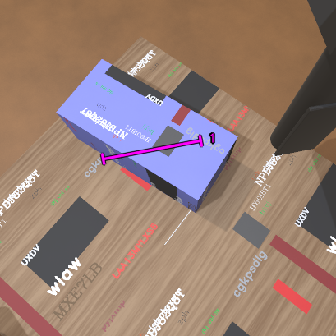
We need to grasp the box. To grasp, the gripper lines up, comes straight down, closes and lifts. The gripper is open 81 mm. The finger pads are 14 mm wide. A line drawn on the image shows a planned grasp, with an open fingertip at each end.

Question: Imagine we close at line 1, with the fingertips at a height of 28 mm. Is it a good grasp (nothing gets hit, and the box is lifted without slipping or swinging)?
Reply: No.
